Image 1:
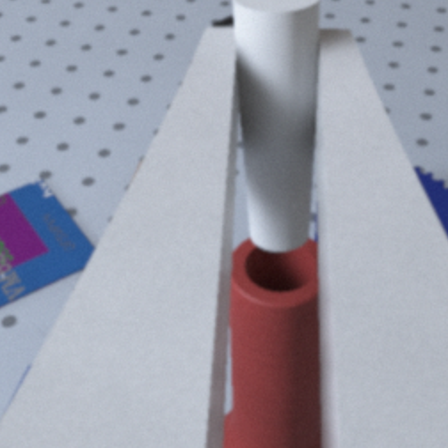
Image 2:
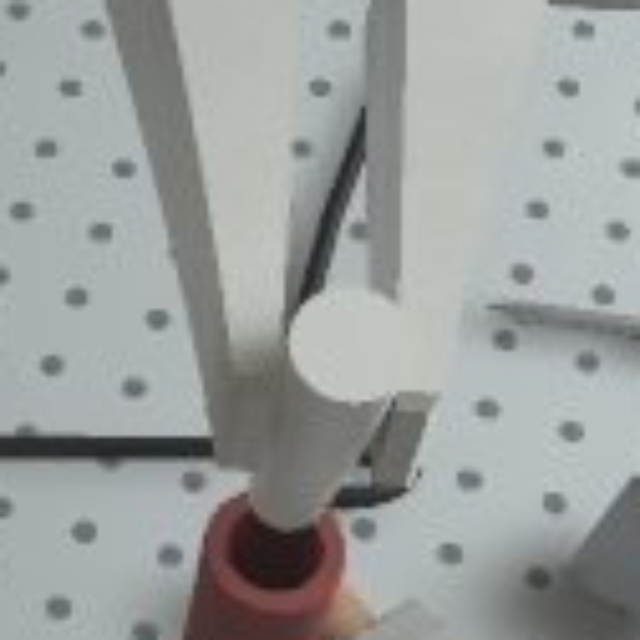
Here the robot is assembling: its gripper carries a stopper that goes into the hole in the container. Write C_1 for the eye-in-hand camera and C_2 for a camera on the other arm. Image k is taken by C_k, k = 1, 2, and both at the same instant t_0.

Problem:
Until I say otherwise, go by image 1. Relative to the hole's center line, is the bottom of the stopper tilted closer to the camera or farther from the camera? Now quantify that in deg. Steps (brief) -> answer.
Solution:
If it were straight, the stopper would be seen about 45° from end-on
It's seen about 54° from end-on
Its back end leans 54 - 45 = 9° farther from the camera, so its bottom points closer to the camera
So: Closer, 9 deg
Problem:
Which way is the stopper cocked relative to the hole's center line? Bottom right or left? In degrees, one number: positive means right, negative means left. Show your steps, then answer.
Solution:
Bottom at (279,233)
30 mm back along its center line: (277,78)
If it were straight, that would be at (282,94)
The difference has a component of 5.0 px left
At about 6.44 px/mm, that's 5.0 / 6.44 = 0.8 mm
Its back end leans asin(0.8 / 30) = 2° that way, so its bottom points right
So: 2
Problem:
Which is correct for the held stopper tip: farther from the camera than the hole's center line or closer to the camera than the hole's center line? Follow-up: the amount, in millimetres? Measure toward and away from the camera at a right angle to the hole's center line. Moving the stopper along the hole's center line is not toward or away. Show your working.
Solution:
Image 1: bottom at (279,233), hole at (280,265)
Image 2: bottom at (287,491), hole at (274,548)
Let g be the gap along the axis, d the offset away from image 1's camera, and s the offset to the right in image 1
s ≈ -0.1 mm
In image 1 it looks 5.4 mm out along the axis: 0.68 g + 0.73 d = 5.4
In image 2 it looks 7.3 mm out along the axis: 0.49 g - 0.86 d - 0.16 s = 7.3
Solving: g = 10.6 mm, d = -2.4 mm
So: Closer, 2.4 mm
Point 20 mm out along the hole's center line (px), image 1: (281,183)
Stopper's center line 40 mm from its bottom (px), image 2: (344,359)
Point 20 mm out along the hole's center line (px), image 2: (296,470)
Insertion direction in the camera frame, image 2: [-0.02, 0.40, 0.92]
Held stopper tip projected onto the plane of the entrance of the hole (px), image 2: (276,532)
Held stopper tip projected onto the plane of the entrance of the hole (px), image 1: (279,275)
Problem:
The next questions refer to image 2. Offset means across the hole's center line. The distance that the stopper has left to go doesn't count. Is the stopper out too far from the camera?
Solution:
Yes
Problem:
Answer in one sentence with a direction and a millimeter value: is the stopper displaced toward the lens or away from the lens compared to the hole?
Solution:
It is displaced 2.4 mm away from the lens.
